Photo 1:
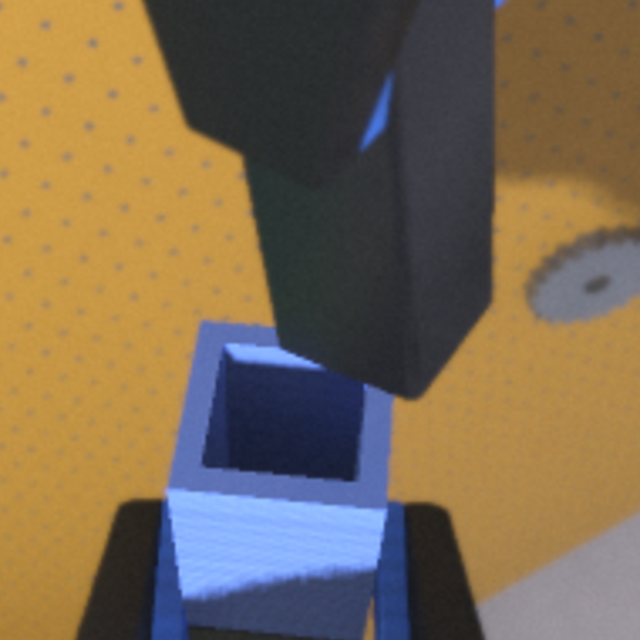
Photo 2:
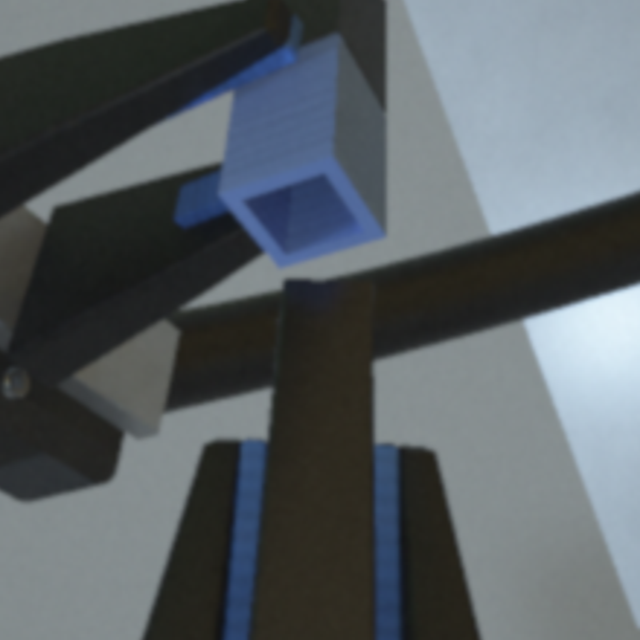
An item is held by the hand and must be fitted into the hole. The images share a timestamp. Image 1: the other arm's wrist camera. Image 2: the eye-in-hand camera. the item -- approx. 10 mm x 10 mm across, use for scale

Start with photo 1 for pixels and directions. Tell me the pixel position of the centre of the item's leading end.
x=386, y=320
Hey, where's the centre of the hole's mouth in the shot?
x=288, y=409
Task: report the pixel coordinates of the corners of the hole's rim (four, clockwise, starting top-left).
x=223, y=342, x=369, y=356, x=359, y=482, x=200, y=466
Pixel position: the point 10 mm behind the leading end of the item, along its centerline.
x=374, y=191
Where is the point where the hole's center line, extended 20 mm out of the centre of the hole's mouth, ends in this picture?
x=293, y=197
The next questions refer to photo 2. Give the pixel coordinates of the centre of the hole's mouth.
x=304, y=216
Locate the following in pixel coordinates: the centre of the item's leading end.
x=326, y=313
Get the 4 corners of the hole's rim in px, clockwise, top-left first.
x=241, y=200, x=324, y=173, x=364, y=231, x=285, y=255
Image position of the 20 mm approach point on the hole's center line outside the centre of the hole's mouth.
x=294, y=360
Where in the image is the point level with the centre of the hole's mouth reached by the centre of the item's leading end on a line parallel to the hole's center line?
x=329, y=246
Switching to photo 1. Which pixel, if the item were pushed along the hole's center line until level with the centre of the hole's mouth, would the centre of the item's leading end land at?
x=373, y=413
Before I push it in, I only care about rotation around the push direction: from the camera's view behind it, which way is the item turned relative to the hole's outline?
Clockwise
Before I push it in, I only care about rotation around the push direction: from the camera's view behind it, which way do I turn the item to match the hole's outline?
Counterclockwise
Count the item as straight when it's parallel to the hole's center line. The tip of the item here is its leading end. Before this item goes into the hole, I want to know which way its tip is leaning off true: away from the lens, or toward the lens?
Toward the lens
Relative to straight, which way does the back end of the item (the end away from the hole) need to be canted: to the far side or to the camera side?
Camera side
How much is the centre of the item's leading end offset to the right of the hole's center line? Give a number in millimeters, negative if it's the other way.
5.9
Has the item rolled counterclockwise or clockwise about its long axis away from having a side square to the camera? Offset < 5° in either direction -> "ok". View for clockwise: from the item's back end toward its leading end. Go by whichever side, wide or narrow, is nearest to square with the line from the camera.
clockwise
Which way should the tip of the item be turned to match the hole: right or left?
Left
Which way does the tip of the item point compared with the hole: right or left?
Right
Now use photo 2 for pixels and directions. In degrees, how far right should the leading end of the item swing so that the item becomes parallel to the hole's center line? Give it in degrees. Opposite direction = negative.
0.0
